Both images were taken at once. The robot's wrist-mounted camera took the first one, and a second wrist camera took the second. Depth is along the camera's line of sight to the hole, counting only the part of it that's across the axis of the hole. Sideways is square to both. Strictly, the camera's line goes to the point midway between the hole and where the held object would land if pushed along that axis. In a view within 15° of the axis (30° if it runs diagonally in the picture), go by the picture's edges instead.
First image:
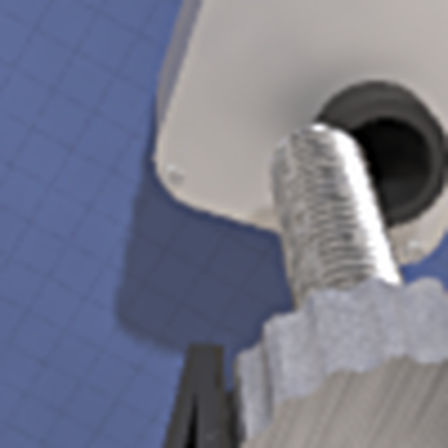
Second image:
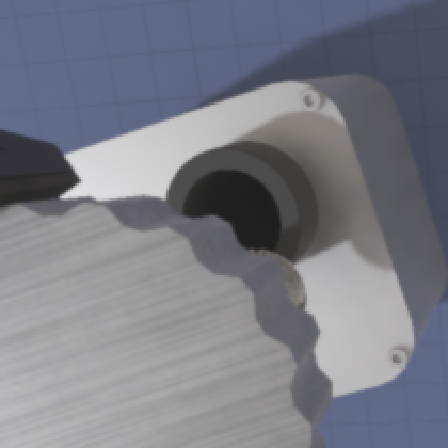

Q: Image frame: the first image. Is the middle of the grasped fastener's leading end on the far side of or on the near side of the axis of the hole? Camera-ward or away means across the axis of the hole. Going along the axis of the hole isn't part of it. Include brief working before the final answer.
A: The first image: tip at [316, 168], hole at [384, 164]
The second image: tip at [260, 296], hole at [231, 220]
Let g be the gap along the axis, d the offset away from the first image's camera, and s the offset to the right in the first image
s ≈ -13.6 mm
In the first image it looks -6.1 mm out along the axis: 0.35 g + 0.93 d + 0.07 s = -6.1
In the second image it looks 2.4 mm out along the axis: 0.38 g - 0.76 d + 0.53 s = 2.4
Solving: g = 8.1 mm, d = -8.6 mm
Final answer: near side
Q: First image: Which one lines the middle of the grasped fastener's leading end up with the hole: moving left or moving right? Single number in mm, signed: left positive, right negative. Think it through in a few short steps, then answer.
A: Tip at [316, 168], hole at [384, 164]
Gap along the axis ≈ 8.0 mm
Pushed straight in, it lands at [311, 156]
Its miss has a component of 63.2 px left
Scale that way ≈ 4.64 px/mm
Offset = 63.2 / 4.64 = 13.6 mm
Final answer: -13.6
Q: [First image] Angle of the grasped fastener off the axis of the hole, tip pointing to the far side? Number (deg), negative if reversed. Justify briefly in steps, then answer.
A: If it were straight, the grasped fastener would be seen about 19° from end-on
It's seen about 28° from end-on
Its tail end leans 28 - 19 = 9° to the far side, so its tip points to the near side
Final answer: -9
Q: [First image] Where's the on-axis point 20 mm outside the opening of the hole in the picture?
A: [401, 195]
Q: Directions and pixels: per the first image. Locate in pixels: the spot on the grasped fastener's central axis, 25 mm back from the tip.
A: [332, 229]
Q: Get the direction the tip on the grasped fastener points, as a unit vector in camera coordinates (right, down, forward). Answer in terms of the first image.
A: [0.04, -0.53, 0.85]
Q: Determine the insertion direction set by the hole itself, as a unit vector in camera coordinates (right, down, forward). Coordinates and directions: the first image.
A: [0.06, -0.39, 0.92]
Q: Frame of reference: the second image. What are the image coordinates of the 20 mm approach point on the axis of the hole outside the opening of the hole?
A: [196, 239]
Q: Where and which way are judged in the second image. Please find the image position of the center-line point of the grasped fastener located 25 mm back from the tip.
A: [233, 317]
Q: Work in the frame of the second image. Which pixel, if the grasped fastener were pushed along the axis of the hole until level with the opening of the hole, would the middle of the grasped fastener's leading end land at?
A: [272, 287]
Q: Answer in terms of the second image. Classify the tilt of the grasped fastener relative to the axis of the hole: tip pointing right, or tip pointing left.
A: left
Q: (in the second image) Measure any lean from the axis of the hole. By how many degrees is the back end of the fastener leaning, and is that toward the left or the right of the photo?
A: 7°, toward the right.
